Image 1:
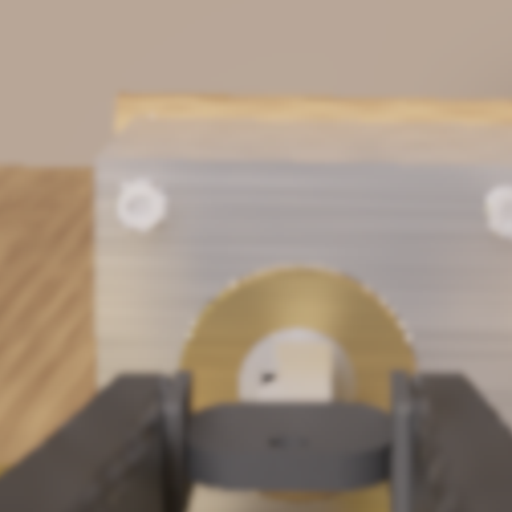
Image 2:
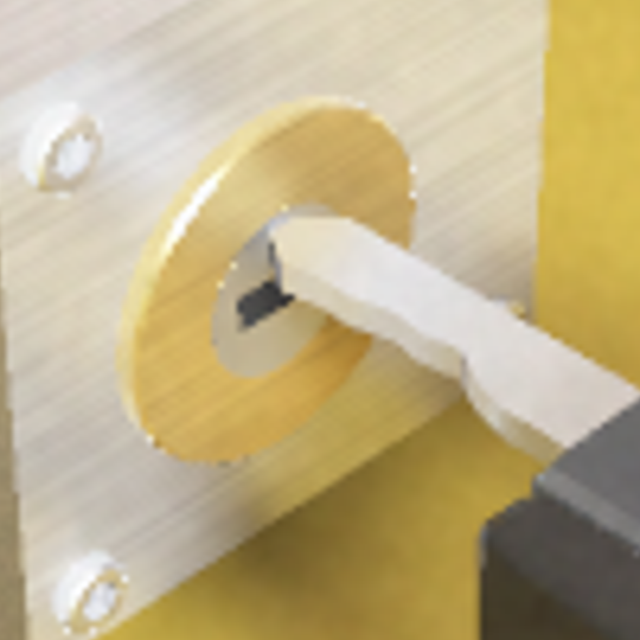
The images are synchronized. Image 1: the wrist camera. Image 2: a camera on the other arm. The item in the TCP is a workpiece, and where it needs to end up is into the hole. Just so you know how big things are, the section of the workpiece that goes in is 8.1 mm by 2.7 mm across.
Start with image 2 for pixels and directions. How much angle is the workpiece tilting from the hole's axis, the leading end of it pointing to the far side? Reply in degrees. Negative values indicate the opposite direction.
0

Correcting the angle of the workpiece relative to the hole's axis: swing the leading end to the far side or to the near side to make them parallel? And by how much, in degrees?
0°

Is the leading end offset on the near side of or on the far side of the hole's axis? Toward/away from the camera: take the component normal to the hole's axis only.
near side

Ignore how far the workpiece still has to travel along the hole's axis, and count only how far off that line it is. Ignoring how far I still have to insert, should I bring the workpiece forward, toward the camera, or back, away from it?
I should bring it back.

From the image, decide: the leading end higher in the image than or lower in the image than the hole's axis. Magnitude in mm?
higher, 3 mm
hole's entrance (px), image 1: x=297, y=386
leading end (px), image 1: x=298, y=349
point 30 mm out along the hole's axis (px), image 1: x=292, y=455
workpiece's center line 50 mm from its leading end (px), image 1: x=287, y=468
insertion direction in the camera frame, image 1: [0.00, -0.20, 0.98]
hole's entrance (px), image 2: x=280, y=290
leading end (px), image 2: x=281, y=240
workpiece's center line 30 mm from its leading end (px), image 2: x=591, y=428
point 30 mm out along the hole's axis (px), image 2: x=586, y=478
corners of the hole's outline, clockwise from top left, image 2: x=237, y=298, x=322, y=246, x=322, y=282, x=238, y=334
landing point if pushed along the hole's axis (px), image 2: x=280, y=240
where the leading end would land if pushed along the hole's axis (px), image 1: x=298, y=349
